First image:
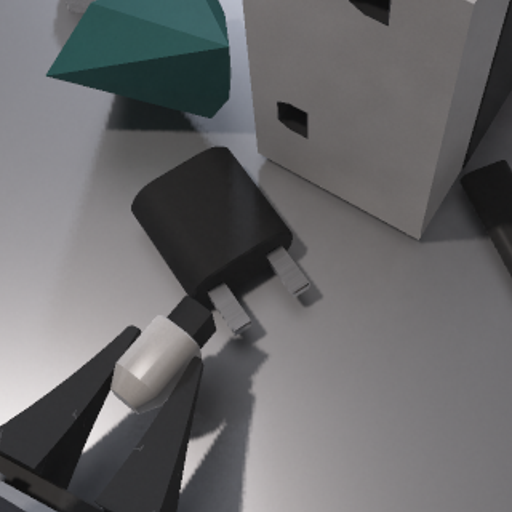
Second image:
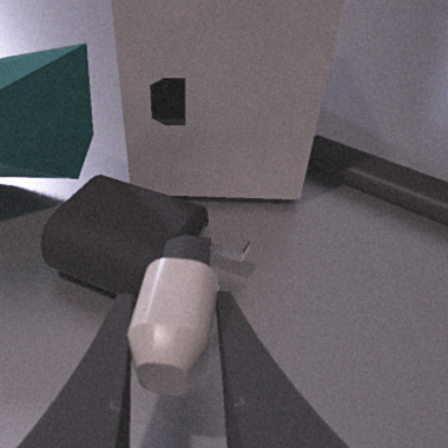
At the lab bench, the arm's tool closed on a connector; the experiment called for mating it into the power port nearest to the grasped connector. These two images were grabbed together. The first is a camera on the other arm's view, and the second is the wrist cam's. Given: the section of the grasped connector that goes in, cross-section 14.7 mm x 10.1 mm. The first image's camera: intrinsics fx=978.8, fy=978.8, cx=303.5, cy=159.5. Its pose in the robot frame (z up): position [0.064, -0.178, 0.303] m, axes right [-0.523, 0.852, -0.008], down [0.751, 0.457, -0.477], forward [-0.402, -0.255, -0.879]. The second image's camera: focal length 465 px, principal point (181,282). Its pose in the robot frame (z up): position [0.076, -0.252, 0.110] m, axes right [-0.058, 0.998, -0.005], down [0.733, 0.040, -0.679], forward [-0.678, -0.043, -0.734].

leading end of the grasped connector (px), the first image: (201,311)
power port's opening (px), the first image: (292,118)
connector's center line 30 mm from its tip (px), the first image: (131,393)
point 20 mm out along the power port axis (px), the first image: (258,166)
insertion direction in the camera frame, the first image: [0.52, -0.75, 0.40]
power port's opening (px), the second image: (168,102)
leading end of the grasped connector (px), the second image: (188,258)
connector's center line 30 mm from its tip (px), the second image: (165,366)
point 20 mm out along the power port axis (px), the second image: (162,134)
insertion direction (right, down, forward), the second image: [0.06, -0.73, 0.68]
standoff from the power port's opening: 65.9 mm
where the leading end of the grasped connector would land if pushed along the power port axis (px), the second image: (198,119)
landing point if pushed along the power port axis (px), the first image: (319,141)

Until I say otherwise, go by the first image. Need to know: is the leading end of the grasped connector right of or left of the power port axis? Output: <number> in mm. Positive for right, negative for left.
11.0

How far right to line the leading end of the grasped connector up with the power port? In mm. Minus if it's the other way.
-11.0

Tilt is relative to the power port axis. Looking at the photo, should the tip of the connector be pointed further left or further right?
It should be pointed further left.

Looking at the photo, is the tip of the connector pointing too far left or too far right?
It's pointing too far right.

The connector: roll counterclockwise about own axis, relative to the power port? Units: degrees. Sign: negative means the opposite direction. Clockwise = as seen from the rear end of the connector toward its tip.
0

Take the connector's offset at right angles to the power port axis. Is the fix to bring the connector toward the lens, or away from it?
Toward the lens, 2.5 mm.

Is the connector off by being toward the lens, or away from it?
Away from the lens, 2.5 mm.
